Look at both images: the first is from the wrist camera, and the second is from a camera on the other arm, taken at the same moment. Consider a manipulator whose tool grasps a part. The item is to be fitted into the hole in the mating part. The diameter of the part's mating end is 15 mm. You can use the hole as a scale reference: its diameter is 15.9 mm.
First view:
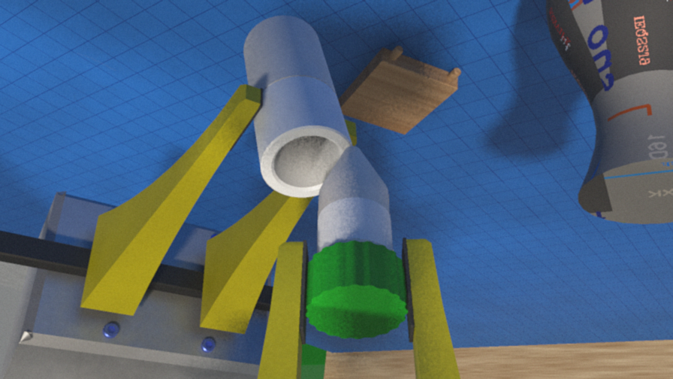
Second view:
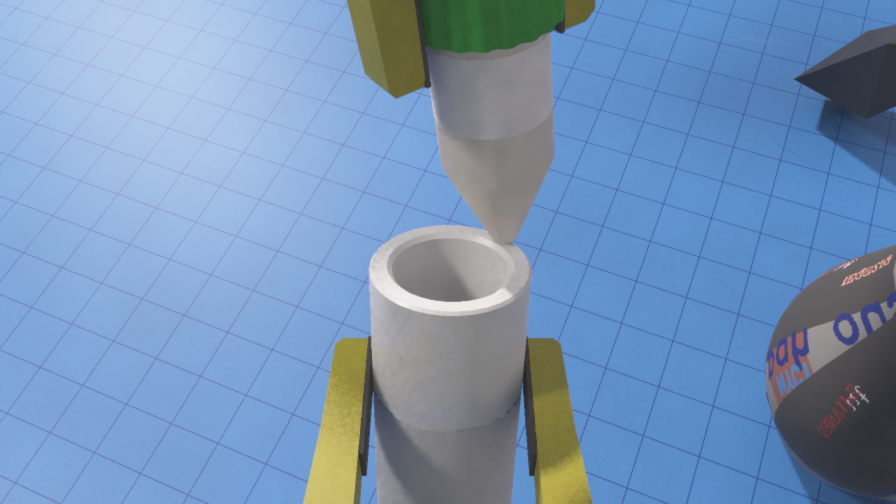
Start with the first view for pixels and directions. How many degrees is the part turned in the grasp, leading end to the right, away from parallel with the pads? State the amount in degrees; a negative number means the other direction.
0
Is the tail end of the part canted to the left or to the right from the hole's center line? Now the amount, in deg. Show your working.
Leading end at [352, 151]
30 mm back along its center line: [355, 257]
If it were straight, that would be at [383, 251]
The difference has a component of 29.0 px to the left
At about 5.1 px/mm, that's 29.0 / 5.1 = 5.7 mm
Its tail end leans asin(5.7 / 30) = 11° that way, so its leading end points to the right
Answer: Left, 11 degrees
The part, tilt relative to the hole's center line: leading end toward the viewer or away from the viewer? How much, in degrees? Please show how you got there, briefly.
If it were straight, the part would be seen about 42° from end-on
It's seen about 44° from end-on
Its tail end leans 44 - 42 = 2° away from the viewer, so its leading end points toward the viewer
Answer: Toward, 2 degrees
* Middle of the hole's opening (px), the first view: [308, 164]
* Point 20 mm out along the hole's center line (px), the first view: [323, 227]
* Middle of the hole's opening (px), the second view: [450, 264]
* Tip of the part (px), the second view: [504, 234]
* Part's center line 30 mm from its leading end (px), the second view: [486, 39]
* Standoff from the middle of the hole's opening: 0.5 mm
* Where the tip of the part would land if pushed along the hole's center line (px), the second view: [504, 237]
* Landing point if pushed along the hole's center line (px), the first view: [352, 150]
